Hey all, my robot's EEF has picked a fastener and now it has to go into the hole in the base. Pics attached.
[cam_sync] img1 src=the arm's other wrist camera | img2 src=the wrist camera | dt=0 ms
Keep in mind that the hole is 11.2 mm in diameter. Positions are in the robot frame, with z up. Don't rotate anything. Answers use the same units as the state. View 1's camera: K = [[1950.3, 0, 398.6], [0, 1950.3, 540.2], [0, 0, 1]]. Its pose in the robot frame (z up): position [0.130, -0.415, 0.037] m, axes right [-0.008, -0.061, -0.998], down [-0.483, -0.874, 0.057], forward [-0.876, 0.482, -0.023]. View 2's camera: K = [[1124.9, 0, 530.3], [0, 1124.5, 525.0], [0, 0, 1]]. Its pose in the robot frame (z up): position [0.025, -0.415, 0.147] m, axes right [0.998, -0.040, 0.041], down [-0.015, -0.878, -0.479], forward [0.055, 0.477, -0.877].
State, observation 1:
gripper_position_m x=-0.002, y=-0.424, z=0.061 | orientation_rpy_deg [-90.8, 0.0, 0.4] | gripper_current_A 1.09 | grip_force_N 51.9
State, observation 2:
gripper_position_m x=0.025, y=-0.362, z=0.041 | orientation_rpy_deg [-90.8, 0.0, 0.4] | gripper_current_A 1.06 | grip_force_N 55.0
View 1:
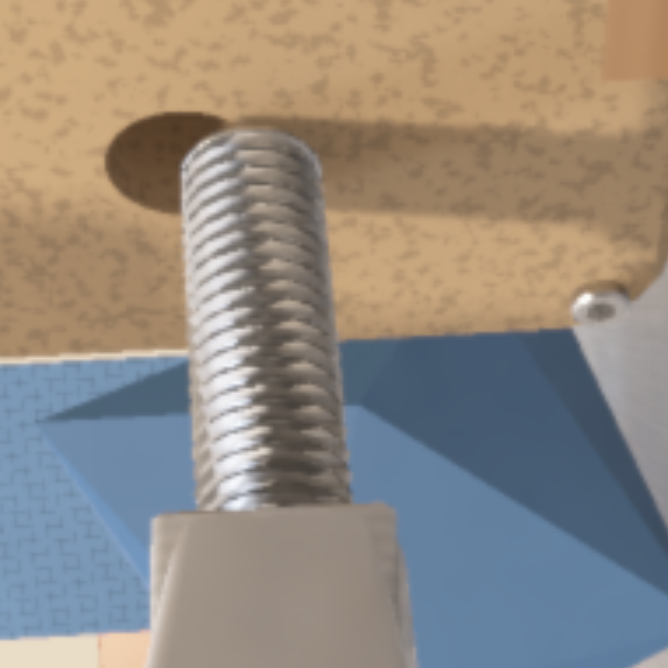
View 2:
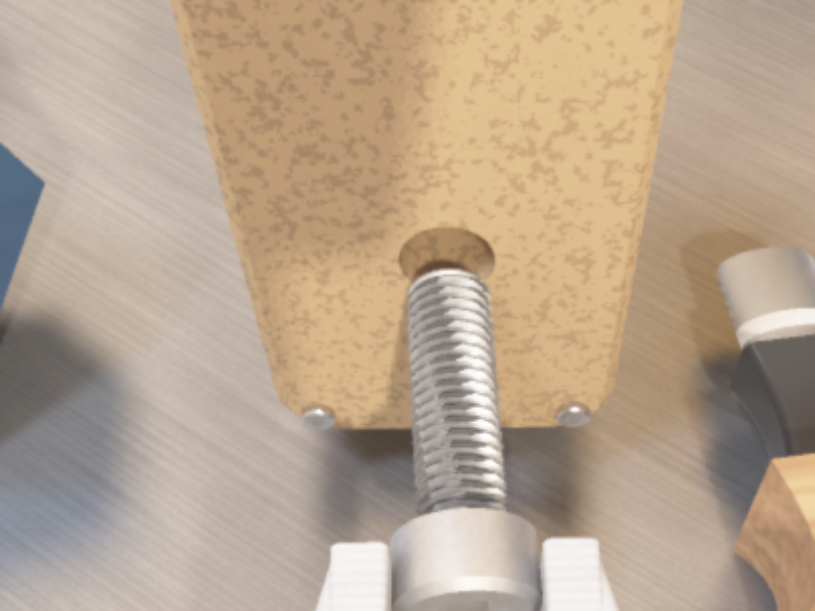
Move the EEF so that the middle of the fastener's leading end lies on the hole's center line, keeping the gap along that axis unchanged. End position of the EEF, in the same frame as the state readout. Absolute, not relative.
x=0.025, y=-0.362, z=0.046
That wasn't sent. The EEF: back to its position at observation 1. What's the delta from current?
x=-0.027, y=-0.062, z=0.020
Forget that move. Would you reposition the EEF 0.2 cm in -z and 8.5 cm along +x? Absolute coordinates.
x=0.110, y=-0.362, z=0.039
